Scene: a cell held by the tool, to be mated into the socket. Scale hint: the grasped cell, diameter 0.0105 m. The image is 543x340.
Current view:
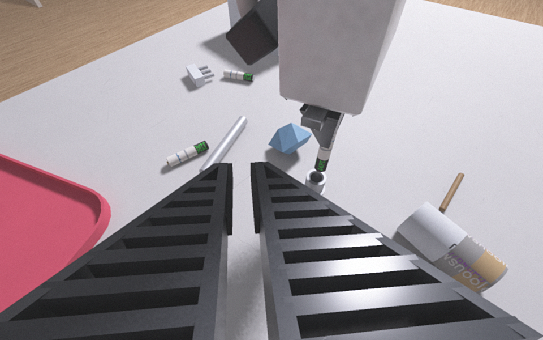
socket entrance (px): (316, 176)
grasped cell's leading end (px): (320, 168)
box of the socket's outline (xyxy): [310, 171, 322, 181]
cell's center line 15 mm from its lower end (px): (323, 155)
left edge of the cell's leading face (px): (314, 167)
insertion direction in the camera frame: [0.01, 0.59, 0.80]
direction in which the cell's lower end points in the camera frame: [-0.04, 0.73, 0.69]
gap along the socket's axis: 9.2 mm
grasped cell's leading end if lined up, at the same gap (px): (318, 170)
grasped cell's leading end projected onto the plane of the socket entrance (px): (318, 174)

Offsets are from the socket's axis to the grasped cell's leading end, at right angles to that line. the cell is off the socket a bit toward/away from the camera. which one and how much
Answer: away, 3.2 mm

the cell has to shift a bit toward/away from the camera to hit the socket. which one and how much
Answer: toward, 3.2 mm

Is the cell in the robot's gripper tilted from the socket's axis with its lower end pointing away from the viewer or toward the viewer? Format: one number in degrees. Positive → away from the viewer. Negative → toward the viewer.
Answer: -11

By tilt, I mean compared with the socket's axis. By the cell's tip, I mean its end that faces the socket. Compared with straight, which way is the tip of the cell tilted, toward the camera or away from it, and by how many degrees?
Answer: Toward the camera, 11°
